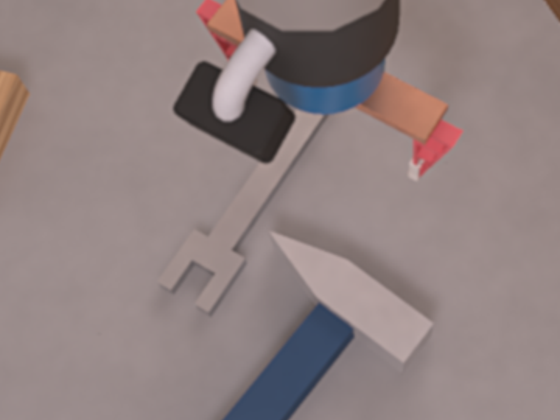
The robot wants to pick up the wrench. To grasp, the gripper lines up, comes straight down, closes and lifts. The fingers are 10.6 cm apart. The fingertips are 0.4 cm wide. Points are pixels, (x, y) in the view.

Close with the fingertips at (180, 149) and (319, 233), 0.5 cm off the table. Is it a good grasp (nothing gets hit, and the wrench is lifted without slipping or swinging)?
Yes
